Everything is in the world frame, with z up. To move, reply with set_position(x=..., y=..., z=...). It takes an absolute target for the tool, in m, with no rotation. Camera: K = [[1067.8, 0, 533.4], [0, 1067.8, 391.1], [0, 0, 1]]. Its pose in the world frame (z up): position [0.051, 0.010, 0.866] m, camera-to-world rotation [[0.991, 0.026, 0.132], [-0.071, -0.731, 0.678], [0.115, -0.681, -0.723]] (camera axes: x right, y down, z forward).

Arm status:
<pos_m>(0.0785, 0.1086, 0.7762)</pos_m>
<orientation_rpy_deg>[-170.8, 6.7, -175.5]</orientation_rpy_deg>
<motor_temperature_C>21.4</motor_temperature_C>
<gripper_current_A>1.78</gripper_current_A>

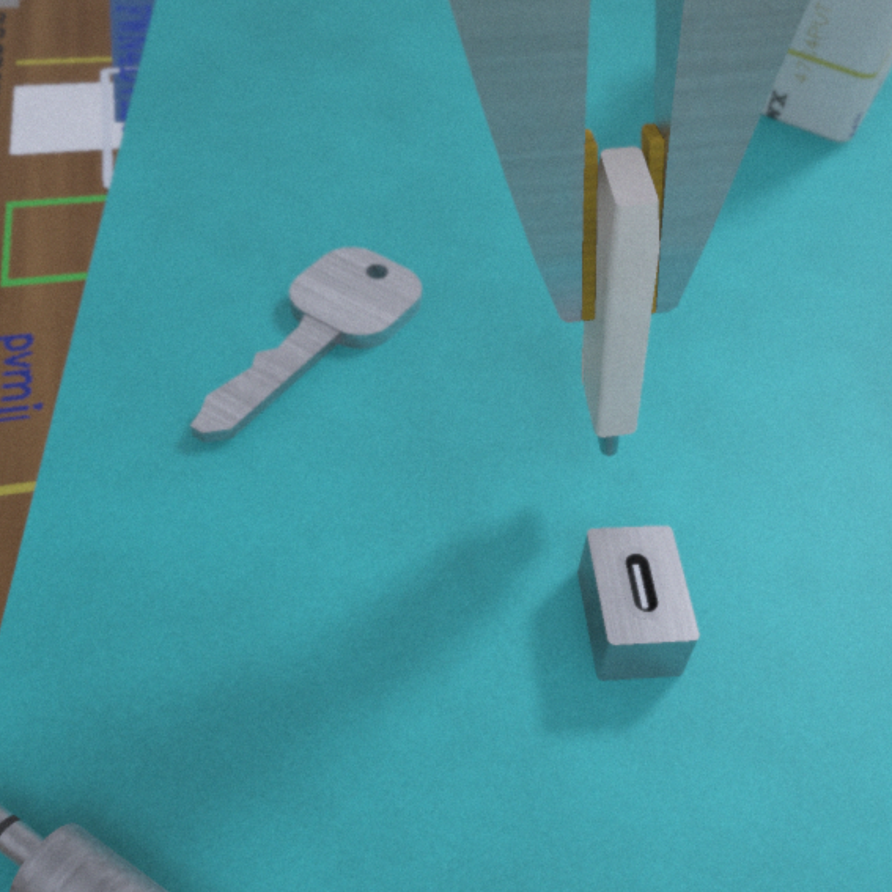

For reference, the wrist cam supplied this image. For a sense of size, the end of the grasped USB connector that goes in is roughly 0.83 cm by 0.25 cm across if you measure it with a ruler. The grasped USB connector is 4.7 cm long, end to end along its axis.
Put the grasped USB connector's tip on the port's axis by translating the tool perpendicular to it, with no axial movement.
set_position(x=0.0809, y=0.0848, z=0.7762)
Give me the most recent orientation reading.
[-170.8, 6.7, -175.5]
